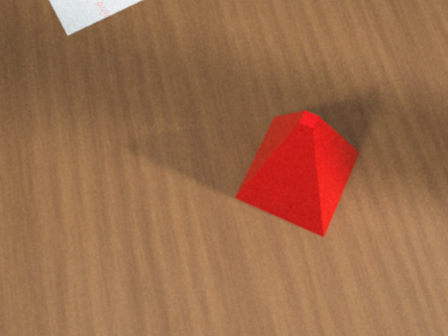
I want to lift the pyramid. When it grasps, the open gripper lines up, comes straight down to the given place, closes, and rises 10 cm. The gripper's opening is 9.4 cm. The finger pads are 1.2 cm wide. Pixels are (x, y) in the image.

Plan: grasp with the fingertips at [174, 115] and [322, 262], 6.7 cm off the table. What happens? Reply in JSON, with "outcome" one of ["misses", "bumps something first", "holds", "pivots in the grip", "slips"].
{"outcome": "misses"}
